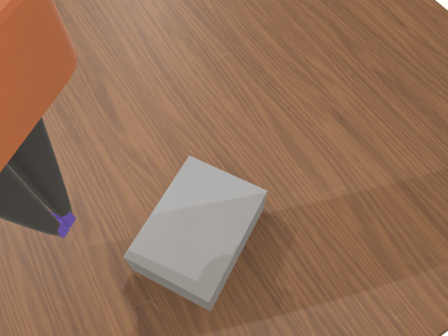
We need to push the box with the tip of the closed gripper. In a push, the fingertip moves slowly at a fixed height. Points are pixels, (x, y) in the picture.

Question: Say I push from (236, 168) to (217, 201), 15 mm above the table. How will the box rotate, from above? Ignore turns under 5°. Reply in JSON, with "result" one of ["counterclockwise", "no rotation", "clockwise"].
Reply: {"result": "no rotation"}
